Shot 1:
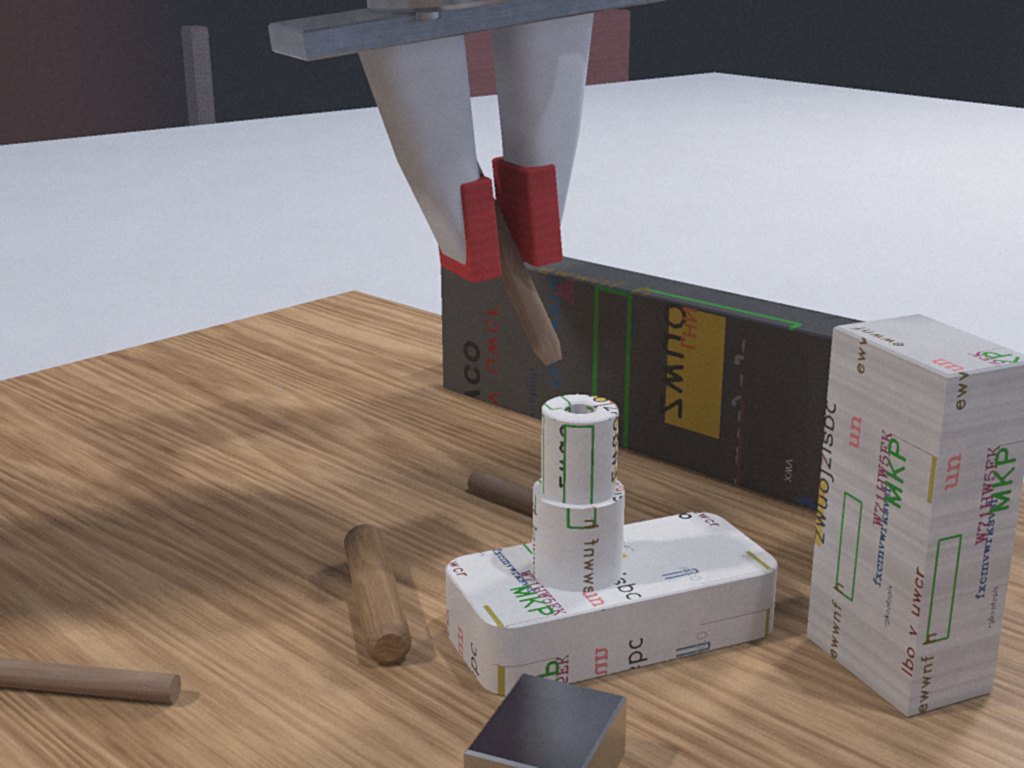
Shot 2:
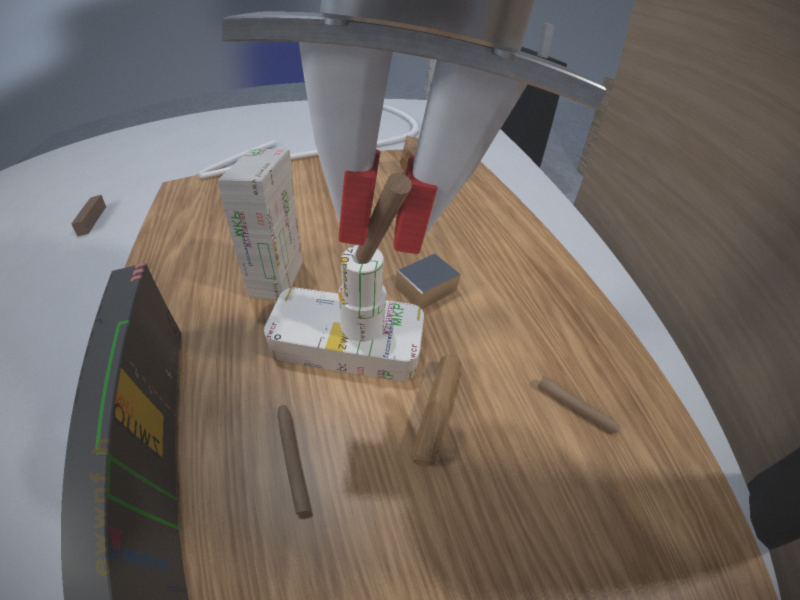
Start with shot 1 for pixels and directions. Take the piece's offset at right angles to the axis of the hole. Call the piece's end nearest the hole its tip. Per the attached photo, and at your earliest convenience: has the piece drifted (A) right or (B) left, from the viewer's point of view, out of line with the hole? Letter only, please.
B
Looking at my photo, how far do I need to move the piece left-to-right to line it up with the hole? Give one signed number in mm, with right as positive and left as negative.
+6.2 mm
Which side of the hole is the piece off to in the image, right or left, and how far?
Left, 6.2 mm
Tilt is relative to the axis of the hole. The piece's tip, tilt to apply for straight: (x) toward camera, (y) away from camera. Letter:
y
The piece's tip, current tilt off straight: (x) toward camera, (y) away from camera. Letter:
x
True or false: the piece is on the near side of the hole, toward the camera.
False
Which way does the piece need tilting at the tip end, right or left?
Left
